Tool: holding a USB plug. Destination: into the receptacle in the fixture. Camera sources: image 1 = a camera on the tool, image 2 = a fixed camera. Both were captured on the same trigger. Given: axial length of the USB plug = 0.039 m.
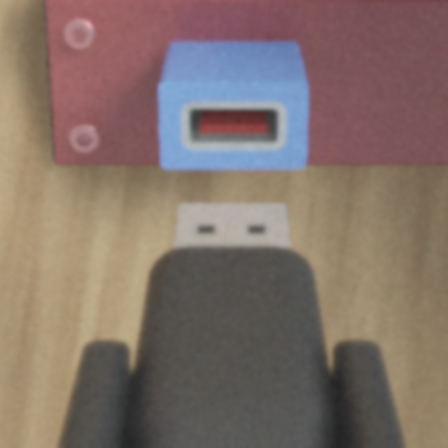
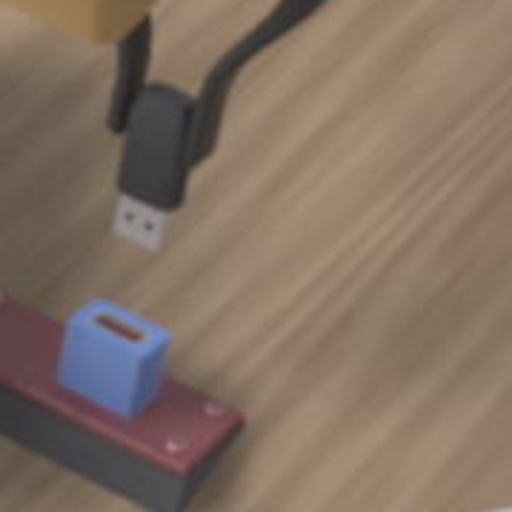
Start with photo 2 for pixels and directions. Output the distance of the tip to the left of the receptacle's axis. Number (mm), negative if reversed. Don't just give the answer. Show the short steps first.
Tip at (139, 238), receptacle at (119, 327)
Gap along the axis ≈ 25.4 mm
Pushed straight in, it lands at (120, 327)
Its miss has a component of 1.4 px to the right
Scale that way ≈ 4.31 px/mm
Offset = 1.4 / 4.31 = 0.3 mm
=> -0.3
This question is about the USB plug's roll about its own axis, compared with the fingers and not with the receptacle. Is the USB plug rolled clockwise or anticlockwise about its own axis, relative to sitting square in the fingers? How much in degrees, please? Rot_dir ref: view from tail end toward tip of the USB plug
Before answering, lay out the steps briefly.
Across its tip, its midline runs from (117, 228) to (162, 249)
Square in the fingers, that would run from (117, 228) to (162, 249)
So it's rolled about 0°
=> 0°
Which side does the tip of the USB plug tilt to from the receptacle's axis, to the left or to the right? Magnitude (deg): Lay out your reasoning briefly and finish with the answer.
Tip at (139, 238)
30 mm back along its center line: (163, 128)
If it were straight, that would be at (163, 128)
The difference has a component of 0.0 px to the right
At about 4.51 px/mm, that's 0.0 / 4.51 = 0.0 mm
Its tail end leans asin(0.0 / 30) = 0° that way
=> 0°
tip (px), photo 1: (231, 220)
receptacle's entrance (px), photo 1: (233, 125)
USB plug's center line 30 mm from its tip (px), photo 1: (231, 422)
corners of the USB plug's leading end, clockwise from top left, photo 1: (177, 202), (285, 202), (284, 238), (178, 238)
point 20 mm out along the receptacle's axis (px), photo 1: (233, 195)
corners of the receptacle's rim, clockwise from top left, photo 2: (90, 321), (102, 311), (148, 334), (136, 344)
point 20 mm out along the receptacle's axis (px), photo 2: (134, 257)
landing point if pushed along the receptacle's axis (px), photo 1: (231, 127)
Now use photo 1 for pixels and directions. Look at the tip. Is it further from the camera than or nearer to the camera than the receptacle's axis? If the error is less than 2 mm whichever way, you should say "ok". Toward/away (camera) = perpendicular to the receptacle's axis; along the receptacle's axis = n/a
ok
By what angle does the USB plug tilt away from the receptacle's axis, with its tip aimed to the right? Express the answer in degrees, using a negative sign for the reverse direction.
0
